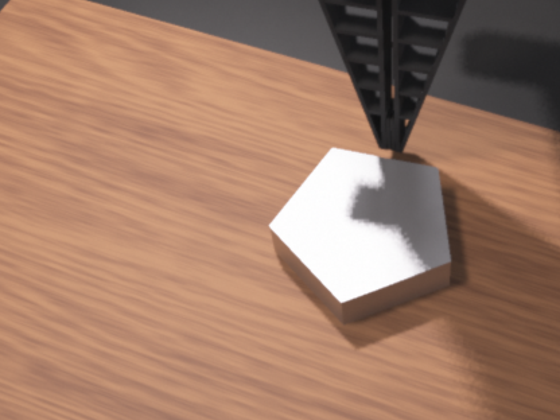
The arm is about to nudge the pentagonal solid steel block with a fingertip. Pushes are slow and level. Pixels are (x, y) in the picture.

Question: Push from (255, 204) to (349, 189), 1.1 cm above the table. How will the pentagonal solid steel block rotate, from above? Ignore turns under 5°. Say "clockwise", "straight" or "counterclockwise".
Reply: clockwise
